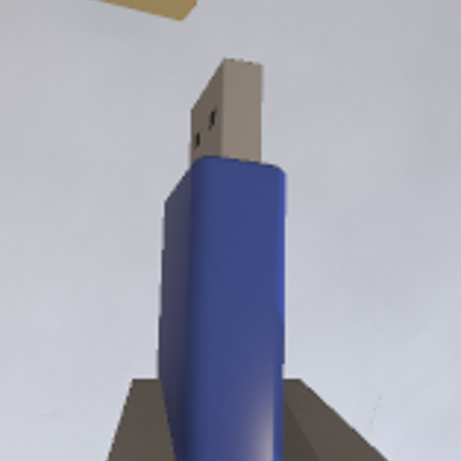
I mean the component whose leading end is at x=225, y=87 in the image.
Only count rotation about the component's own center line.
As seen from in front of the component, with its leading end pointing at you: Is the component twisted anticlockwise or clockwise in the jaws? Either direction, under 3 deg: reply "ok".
Anticlockwise
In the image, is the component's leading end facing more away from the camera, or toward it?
Away
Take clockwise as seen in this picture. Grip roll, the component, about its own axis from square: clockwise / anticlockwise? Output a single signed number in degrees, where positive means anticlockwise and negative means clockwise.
-12
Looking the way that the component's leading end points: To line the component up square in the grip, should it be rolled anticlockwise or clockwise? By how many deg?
12 deg anticlockwise
